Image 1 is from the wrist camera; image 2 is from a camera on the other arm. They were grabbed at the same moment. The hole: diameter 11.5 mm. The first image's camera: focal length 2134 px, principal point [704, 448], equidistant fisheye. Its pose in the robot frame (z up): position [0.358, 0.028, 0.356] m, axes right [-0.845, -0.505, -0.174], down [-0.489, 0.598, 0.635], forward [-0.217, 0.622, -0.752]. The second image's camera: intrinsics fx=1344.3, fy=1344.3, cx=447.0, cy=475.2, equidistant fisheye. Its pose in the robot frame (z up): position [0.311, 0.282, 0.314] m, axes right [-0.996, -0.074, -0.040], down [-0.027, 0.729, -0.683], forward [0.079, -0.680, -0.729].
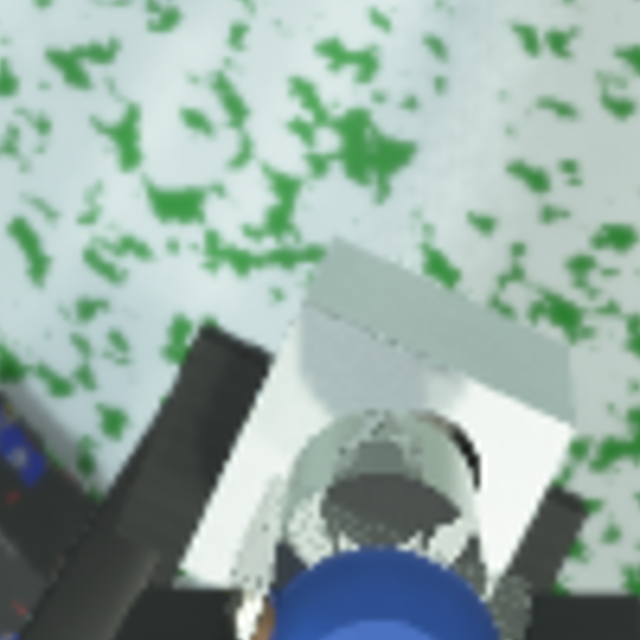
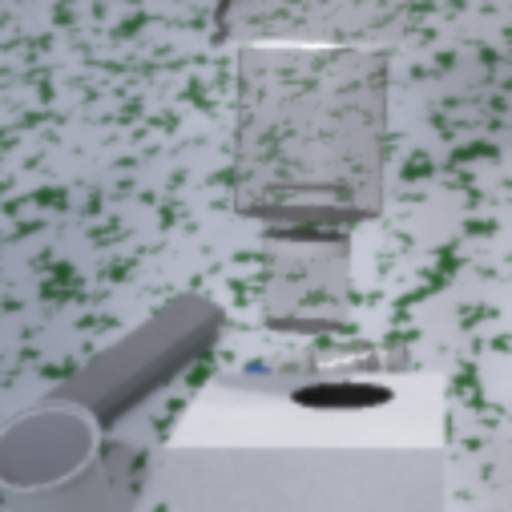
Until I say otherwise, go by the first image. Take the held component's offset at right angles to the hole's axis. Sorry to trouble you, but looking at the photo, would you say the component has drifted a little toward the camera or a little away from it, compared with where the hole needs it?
toward

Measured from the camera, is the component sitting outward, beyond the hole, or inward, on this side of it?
Inward

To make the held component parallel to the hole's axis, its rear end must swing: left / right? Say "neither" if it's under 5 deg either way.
neither
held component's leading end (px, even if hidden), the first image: [379, 460]
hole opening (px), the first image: [418, 471]
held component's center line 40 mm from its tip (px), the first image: [379, 612]
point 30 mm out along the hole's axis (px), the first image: [403, 576]
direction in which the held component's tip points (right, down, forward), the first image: [-0.14, -0.28, 0.95]
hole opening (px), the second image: [342, 395]
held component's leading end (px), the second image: [304, 325]
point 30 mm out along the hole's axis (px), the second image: [337, 134]
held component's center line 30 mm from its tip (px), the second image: [313, 63]
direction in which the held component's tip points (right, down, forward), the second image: [-0.05, 0.95, 0.30]
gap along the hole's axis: 7.9 mm
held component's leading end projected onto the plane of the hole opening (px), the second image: [305, 391]
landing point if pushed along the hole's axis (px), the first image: [384, 437]
